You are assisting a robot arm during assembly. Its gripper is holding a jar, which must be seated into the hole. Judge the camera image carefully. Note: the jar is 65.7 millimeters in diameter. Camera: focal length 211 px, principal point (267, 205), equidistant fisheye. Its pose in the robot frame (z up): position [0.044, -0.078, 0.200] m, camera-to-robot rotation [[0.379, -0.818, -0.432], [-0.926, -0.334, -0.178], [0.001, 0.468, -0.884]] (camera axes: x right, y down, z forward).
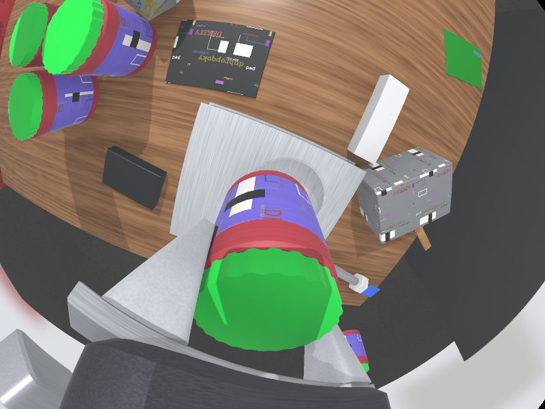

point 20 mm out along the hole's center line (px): (287, 209)

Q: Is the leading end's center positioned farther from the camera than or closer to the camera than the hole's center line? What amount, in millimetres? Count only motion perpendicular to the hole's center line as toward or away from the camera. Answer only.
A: closer, 6.3 mm

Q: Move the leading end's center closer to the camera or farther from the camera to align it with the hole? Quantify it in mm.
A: farther, 6.3 mm
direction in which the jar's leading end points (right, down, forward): [0.00, -0.47, 0.88]

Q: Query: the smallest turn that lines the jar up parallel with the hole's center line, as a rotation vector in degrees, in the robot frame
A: [0, 0, 0]
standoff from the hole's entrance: 30.8 mm

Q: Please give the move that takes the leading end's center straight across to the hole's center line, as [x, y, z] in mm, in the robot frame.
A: [1.9, -16.9, 0.0]
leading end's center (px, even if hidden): (267, 210)

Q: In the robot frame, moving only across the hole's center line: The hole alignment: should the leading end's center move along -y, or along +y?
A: -y
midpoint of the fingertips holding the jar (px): (265, 264)
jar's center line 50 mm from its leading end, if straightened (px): (266, 254)
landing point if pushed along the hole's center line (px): (267, 193)

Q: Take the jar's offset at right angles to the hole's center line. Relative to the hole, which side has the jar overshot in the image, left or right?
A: Left

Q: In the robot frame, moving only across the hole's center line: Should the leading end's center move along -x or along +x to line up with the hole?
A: +x
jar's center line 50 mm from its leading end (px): (266, 254)
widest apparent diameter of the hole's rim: 79 px
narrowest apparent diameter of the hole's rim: 71 px
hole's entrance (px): (285, 198)
